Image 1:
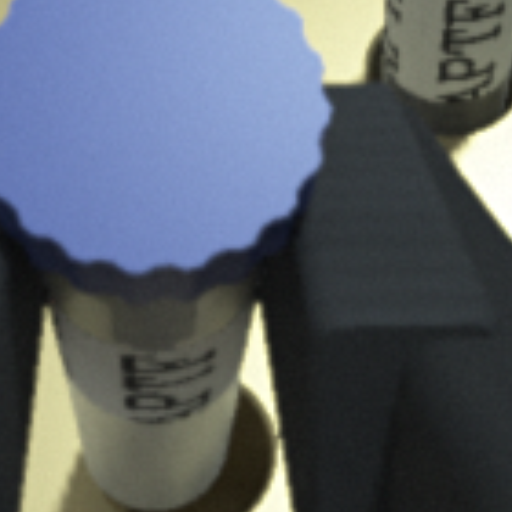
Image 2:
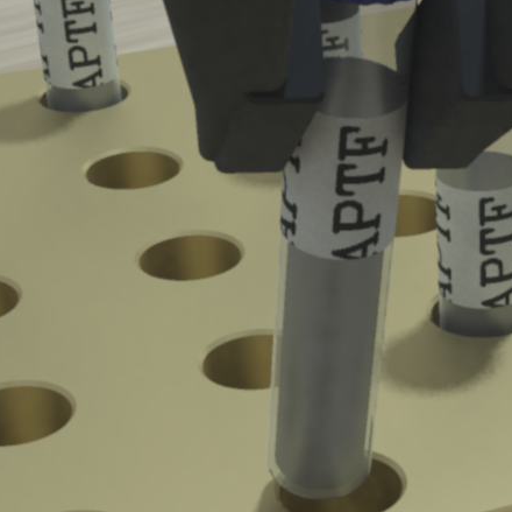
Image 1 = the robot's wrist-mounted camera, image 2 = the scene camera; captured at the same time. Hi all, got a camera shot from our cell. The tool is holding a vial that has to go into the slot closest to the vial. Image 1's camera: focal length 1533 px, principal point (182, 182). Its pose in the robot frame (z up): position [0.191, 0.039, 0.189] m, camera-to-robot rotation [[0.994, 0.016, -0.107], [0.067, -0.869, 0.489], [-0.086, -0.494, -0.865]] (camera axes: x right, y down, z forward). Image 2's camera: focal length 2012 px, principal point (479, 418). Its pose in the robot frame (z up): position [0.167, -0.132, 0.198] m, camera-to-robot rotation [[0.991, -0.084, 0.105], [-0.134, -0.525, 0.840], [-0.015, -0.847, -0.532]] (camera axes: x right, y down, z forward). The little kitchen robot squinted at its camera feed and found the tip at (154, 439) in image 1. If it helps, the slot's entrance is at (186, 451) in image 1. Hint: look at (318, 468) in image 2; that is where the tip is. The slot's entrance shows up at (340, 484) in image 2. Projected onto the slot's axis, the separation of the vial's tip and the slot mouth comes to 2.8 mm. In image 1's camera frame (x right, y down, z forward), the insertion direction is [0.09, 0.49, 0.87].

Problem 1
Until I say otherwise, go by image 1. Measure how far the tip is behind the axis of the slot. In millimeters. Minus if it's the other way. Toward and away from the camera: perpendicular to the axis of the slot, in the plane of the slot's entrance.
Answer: 1
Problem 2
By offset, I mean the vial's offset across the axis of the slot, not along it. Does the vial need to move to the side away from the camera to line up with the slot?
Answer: No
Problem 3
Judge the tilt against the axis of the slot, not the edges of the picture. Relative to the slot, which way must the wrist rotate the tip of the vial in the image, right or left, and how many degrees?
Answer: Right, 3 degrees
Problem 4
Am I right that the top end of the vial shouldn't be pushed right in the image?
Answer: Yes
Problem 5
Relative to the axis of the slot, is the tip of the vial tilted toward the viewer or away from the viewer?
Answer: Away
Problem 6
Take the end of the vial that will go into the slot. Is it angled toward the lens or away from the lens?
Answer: Away from the lens
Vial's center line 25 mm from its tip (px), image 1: (153, 373)
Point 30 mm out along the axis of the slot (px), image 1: (154, 320)
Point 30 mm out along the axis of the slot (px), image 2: (328, 282)
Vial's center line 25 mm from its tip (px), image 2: (330, 314)
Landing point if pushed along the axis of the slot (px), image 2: (319, 485)
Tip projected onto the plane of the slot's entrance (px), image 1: (157, 449)
